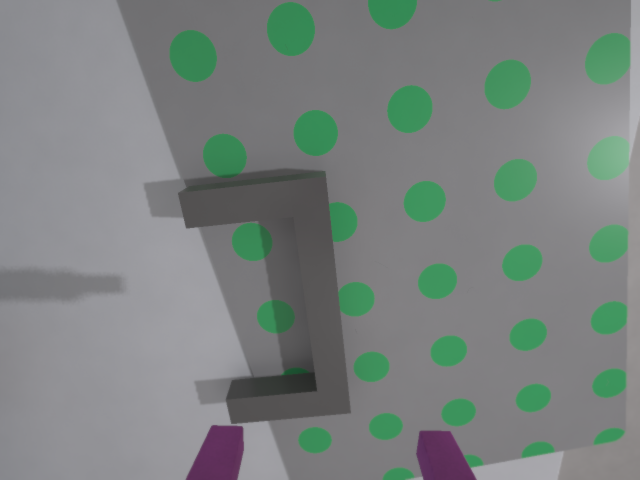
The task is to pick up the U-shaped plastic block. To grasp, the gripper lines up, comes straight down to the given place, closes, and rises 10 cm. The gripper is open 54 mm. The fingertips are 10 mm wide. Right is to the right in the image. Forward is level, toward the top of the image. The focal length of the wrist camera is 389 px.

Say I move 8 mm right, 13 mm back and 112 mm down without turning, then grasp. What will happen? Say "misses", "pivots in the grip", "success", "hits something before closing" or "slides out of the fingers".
success

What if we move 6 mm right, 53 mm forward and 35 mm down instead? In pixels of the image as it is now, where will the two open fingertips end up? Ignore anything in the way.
(269, 240) and (422, 245)
